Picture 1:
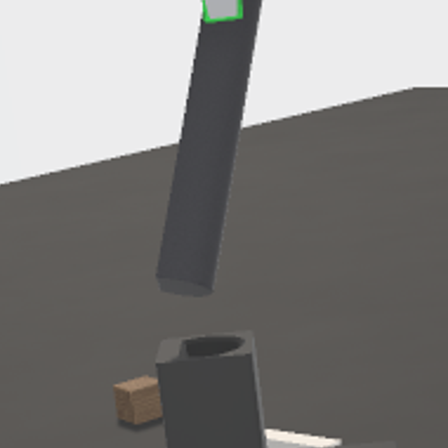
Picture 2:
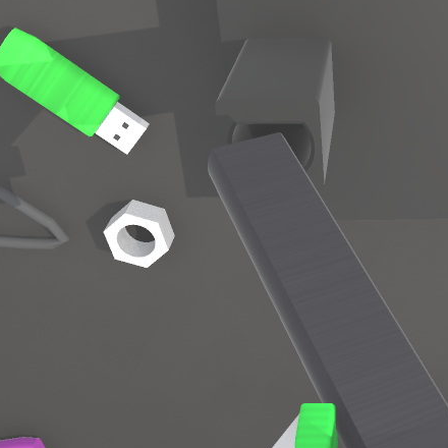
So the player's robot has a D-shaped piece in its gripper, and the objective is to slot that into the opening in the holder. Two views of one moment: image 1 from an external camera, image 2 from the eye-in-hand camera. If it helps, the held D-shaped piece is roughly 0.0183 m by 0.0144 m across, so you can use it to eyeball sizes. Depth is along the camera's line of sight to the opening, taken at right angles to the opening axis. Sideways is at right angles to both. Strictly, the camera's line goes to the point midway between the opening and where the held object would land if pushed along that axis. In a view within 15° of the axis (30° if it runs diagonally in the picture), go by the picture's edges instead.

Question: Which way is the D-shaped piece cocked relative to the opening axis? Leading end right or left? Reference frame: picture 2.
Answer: Left
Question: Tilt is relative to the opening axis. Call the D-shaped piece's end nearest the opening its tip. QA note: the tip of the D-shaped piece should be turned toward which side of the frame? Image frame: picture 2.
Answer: Right
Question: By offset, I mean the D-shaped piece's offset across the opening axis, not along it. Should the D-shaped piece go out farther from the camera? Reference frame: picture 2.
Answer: Yes
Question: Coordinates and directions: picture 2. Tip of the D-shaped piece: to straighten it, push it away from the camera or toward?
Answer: Away
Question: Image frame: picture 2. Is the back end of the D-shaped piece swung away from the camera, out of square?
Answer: Yes
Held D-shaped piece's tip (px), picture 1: [177, 287]
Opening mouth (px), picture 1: [205, 346]
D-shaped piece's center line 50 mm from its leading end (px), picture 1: [209, 102]
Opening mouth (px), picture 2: [271, 146]
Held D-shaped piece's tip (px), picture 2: [248, 157]
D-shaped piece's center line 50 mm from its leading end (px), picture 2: [337, 319]
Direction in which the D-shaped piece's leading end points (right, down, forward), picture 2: [-0.45, -0.66, 0.60]
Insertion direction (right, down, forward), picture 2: [-0.03, -0.52, 0.86]
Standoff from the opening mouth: 16.7 mm
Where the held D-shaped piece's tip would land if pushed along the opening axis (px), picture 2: [258, 128]
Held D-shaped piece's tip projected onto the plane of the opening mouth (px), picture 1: [185, 350]
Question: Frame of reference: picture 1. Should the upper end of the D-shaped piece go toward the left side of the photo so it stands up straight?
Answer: Yes
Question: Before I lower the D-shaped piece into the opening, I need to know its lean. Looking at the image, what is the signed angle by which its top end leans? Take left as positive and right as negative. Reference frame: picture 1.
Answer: -17°
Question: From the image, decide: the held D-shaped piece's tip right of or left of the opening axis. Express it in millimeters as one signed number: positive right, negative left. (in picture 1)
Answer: -5.0
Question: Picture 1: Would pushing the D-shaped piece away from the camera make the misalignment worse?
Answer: No
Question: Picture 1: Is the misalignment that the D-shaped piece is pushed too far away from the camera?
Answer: No
